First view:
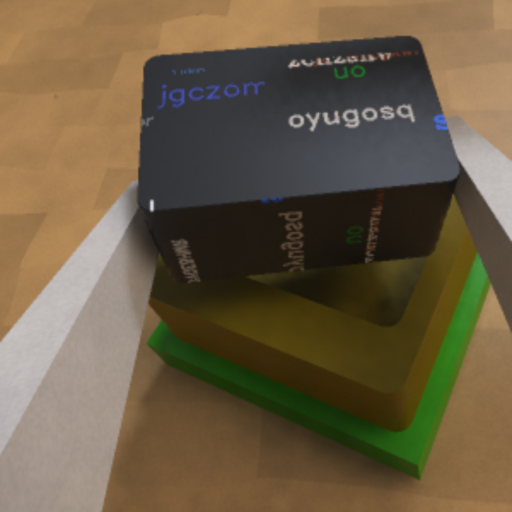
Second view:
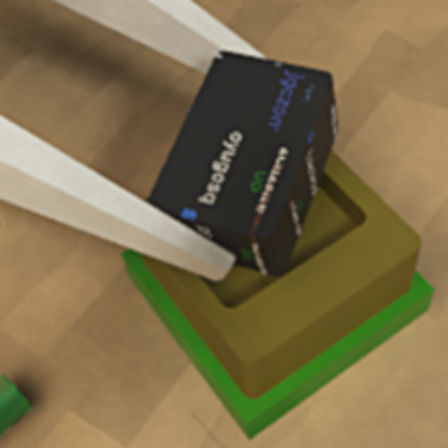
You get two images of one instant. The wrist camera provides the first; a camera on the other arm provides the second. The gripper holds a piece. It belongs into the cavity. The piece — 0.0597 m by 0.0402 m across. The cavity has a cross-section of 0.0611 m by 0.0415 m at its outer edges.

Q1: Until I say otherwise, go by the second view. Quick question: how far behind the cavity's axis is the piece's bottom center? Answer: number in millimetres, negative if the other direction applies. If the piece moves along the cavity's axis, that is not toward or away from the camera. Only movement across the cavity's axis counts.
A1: 4
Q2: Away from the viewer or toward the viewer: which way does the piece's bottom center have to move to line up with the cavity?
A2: Toward
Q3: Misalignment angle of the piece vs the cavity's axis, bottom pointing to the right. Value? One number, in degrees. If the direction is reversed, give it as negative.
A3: 7
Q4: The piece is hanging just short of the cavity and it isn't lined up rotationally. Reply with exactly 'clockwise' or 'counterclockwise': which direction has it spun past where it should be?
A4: counterclockwise
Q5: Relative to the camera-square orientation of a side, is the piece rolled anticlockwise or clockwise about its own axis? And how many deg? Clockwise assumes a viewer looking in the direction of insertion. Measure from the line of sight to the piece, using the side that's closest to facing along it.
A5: Clockwise, 36°
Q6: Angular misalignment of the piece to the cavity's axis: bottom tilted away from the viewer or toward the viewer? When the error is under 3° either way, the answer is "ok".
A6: Away
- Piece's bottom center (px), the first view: (296, 195)
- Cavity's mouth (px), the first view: (317, 224)
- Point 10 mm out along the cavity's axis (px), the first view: (311, 202)
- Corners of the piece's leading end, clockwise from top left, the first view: (170, 142), (403, 120), (438, 255), (168, 285)
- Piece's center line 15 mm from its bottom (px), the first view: (294, 156)
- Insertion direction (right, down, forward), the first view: [0.16, 0.58, 0.80]
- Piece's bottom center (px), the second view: (256, 183)
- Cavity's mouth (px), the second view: (266, 223)
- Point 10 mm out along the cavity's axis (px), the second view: (265, 207)
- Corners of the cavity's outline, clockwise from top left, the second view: (161, 228), (298, 146), (371, 218), (228, 312)
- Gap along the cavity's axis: 19 mm
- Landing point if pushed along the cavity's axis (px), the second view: (258, 215)
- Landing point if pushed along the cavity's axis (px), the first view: (310, 237)
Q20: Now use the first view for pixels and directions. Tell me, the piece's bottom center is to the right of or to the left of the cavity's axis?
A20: Left
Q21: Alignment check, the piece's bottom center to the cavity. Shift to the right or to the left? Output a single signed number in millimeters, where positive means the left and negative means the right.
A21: -3
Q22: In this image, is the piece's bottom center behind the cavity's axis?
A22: No
